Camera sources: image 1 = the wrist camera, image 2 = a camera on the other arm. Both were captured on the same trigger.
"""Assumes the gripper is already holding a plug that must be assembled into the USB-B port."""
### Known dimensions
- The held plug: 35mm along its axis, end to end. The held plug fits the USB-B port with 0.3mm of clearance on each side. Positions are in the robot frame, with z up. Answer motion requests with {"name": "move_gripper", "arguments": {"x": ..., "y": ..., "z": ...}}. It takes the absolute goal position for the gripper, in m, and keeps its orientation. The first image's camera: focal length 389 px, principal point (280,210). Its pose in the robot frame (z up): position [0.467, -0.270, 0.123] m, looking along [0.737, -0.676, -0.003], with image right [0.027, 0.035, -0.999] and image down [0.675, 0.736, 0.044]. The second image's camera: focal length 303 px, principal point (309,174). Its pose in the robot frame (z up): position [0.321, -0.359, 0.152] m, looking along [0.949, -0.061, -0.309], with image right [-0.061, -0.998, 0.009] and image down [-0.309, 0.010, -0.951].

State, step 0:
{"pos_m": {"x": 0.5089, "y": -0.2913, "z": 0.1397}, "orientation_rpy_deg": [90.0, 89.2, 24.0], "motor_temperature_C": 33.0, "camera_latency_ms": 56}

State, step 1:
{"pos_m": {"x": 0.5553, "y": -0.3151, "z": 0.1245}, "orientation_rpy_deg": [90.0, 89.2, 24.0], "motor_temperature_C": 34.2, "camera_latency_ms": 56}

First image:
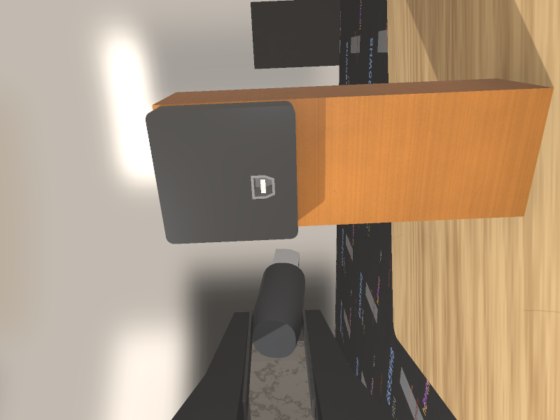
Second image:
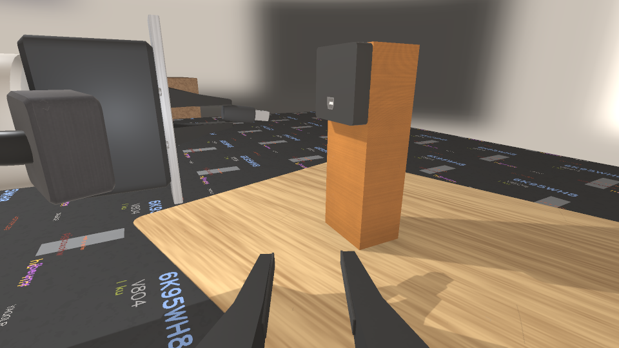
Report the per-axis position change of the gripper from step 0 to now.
{"x": 0.0464, "y": -0.0238, "z": -0.0152}
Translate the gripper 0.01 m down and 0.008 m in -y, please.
{"name": "move_gripper", "arguments": {"x": 0.5553, "y": -0.3231, "z": 0.1145}}
